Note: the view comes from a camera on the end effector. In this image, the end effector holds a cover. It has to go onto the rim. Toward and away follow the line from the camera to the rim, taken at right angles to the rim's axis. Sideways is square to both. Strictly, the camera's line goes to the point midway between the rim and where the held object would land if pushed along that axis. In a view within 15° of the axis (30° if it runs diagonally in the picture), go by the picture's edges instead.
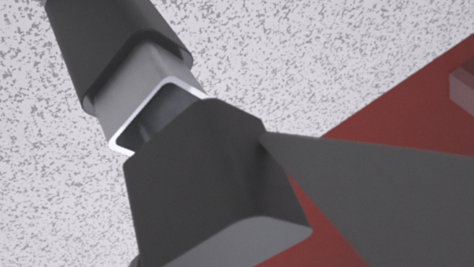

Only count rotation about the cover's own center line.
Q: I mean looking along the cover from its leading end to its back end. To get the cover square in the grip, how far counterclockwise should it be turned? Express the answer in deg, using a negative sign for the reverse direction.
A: 13

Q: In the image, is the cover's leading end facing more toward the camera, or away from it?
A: away

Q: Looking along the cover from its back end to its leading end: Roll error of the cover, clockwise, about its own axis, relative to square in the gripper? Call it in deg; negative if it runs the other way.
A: -13

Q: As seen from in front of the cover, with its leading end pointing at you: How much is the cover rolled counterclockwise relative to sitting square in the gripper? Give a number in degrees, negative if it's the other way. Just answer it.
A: -13
